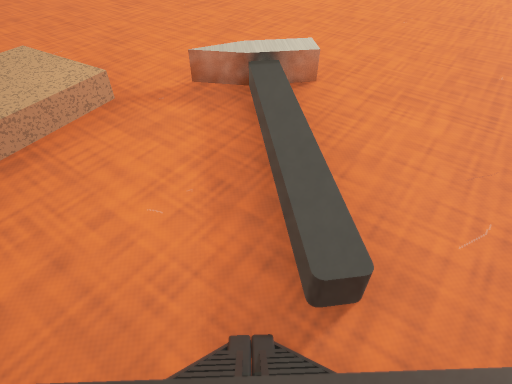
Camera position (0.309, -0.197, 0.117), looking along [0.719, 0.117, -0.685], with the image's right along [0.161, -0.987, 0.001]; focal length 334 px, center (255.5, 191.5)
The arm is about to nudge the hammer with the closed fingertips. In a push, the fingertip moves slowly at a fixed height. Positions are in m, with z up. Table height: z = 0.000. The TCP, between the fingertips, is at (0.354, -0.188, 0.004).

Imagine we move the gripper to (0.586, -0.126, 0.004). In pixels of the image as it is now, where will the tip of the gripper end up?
(225, 60)

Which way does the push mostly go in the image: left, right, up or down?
up

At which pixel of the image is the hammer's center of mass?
(267, 68)

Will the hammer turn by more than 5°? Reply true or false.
true
